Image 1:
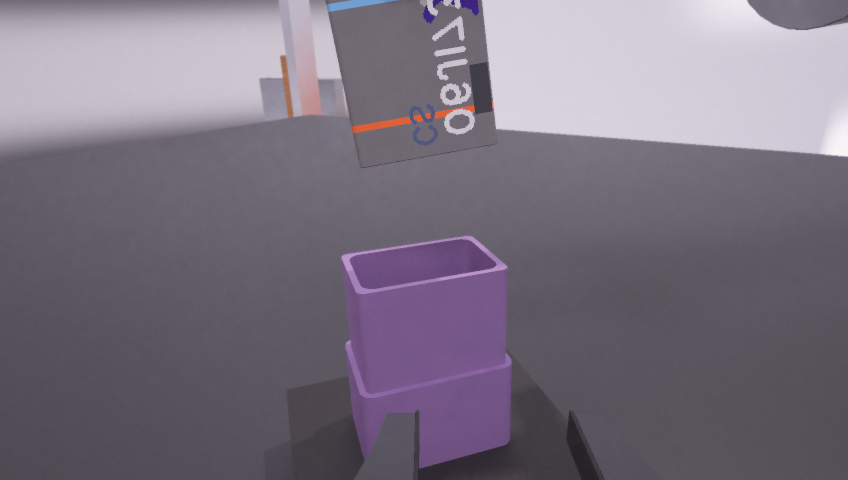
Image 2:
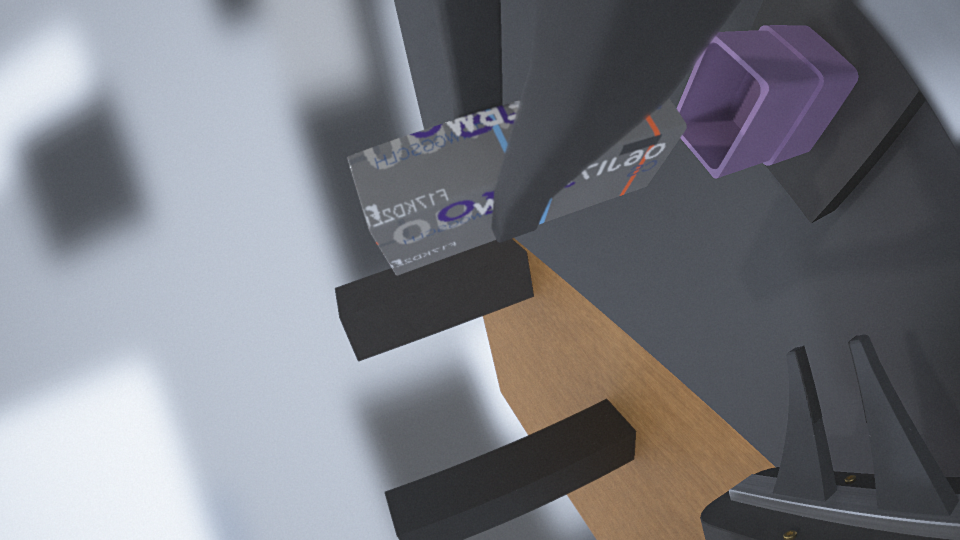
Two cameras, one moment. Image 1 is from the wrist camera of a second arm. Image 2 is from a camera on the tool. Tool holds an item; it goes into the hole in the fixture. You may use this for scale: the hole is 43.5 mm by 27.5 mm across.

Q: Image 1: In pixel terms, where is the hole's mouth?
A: [421, 261]
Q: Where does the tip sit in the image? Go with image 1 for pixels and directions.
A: [425, 149]
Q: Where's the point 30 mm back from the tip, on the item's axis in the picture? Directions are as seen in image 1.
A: [408, 39]
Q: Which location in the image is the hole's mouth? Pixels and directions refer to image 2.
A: [714, 107]
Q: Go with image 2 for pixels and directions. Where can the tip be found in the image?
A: [647, 131]
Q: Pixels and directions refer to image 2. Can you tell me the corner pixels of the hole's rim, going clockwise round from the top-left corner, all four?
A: [710, 37], [764, 87], [714, 173], [673, 125]
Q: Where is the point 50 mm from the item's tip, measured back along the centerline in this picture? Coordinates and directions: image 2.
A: [500, 177]
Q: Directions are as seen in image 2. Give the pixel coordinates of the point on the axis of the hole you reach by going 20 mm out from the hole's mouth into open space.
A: [676, 116]
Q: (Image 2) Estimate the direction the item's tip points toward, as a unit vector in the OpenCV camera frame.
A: [0.93, -0.34, 0.10]
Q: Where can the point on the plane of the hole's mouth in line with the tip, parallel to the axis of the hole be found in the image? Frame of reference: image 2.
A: [724, 113]
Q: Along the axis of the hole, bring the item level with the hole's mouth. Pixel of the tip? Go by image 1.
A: [430, 266]
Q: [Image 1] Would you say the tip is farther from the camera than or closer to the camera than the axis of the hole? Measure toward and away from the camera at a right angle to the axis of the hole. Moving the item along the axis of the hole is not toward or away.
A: Closer
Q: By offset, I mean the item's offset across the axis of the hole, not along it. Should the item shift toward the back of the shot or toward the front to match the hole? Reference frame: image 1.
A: Toward the back
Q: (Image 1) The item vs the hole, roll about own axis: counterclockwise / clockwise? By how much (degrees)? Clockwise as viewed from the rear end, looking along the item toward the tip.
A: Clockwise, 11.4°
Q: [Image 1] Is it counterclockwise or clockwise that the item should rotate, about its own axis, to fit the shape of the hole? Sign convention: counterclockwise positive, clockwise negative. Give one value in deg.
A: 11.4
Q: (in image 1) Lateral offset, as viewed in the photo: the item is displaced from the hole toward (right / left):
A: Right
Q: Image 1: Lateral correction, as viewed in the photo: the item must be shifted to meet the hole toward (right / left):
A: Left
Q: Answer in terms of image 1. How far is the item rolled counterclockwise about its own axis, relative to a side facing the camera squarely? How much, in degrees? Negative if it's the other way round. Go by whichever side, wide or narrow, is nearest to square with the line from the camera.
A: 4.4
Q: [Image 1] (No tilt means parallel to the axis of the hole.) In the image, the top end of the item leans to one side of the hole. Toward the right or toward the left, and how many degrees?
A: Toward the left, 6.7°
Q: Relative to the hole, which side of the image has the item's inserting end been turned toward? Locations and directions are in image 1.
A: Right
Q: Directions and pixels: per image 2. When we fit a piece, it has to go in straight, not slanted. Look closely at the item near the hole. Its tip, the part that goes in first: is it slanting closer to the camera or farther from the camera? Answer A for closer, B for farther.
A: A
